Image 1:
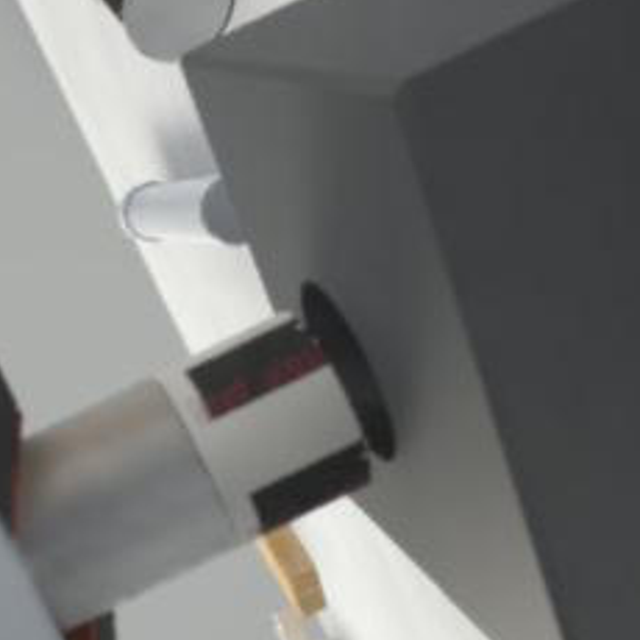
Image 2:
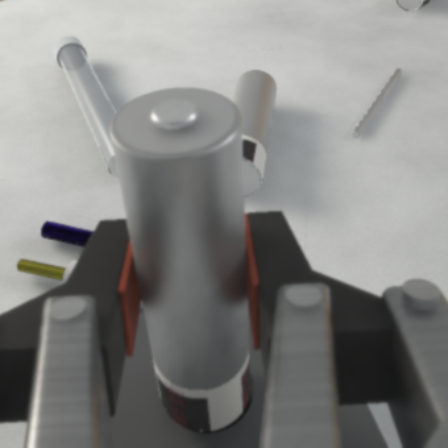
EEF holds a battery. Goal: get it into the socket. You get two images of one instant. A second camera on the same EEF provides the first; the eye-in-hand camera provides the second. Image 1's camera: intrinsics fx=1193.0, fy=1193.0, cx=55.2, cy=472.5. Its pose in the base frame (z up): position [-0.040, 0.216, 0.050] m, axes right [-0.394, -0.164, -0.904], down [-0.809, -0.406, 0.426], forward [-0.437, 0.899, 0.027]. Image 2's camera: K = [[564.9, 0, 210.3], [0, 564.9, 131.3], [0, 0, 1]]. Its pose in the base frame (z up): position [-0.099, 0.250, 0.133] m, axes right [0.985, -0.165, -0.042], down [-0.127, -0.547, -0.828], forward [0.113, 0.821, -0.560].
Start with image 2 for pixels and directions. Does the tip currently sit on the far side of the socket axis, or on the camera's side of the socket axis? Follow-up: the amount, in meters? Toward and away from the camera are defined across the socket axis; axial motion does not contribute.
0.0017 m to the camera's side
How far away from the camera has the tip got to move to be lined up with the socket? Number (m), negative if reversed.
0.0017
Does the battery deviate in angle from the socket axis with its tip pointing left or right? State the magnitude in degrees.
0.9° right
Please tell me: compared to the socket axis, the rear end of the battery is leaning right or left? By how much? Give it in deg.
0.9° left
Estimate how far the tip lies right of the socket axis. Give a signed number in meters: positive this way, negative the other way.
-0.0006
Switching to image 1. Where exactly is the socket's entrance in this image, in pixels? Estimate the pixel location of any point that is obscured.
(346, 371)
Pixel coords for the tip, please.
(327, 396)
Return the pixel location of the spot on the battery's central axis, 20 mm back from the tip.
(137, 489)
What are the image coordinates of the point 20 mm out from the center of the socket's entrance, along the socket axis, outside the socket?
(156, 461)
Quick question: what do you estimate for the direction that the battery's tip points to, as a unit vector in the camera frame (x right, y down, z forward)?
[0.90, -0.44, -0.04]
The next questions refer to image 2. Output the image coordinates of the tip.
(205, 387)
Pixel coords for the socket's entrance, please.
(208, 387)
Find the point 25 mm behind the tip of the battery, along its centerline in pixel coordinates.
(196, 306)
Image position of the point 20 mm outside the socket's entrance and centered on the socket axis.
(203, 326)
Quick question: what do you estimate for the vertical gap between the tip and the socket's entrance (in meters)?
0.0028
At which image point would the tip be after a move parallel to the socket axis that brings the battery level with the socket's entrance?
(205, 395)
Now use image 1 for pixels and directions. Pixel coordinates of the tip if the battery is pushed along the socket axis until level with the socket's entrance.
(355, 384)
